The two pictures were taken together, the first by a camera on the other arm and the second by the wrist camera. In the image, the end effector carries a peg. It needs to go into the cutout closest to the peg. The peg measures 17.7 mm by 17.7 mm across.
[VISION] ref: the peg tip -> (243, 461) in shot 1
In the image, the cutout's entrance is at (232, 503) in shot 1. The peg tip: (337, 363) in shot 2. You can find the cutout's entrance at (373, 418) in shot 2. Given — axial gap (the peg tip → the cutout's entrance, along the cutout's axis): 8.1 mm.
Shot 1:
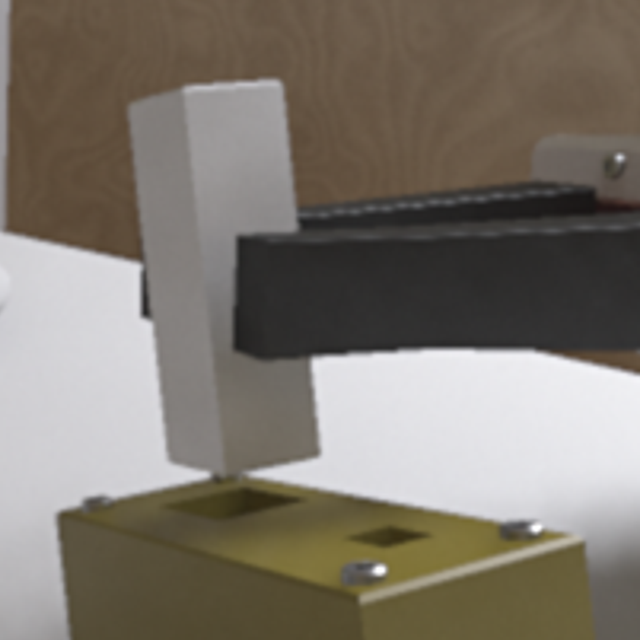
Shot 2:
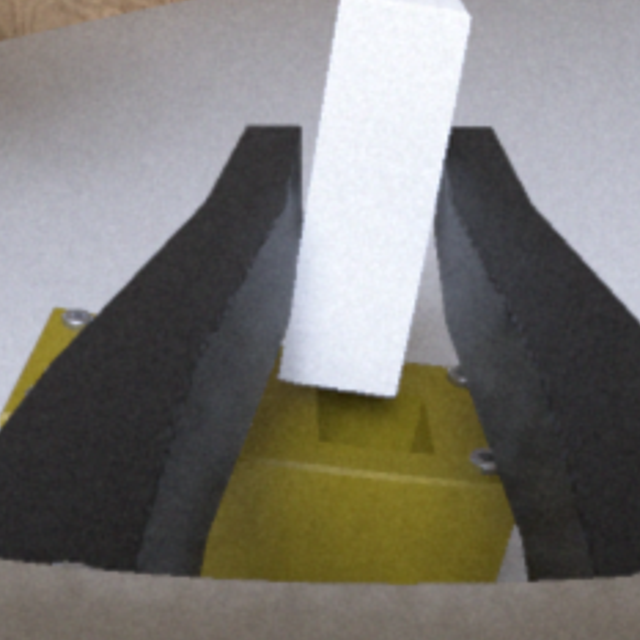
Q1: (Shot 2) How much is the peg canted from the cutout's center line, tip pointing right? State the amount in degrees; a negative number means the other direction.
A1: 1
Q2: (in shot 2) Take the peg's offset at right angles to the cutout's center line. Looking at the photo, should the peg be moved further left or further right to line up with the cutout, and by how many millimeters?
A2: Further right, 7 mm
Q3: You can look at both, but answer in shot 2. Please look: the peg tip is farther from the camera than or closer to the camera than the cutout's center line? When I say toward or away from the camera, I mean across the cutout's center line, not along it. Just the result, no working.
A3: Farther
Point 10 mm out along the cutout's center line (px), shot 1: (225, 443)
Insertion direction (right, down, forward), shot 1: [0.12, 0.99, 0.02]
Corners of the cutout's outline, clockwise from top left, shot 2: (317, 383), (423, 396), (435, 455), (318, 441)
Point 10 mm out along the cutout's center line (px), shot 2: (385, 364)
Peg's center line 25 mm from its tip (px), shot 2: (364, 218)
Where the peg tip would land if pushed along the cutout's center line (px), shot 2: (329, 406)
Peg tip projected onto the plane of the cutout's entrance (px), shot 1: (248, 511)
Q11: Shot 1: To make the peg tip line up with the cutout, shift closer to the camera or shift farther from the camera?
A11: Farther
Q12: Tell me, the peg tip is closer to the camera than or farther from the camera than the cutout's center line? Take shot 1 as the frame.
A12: Closer
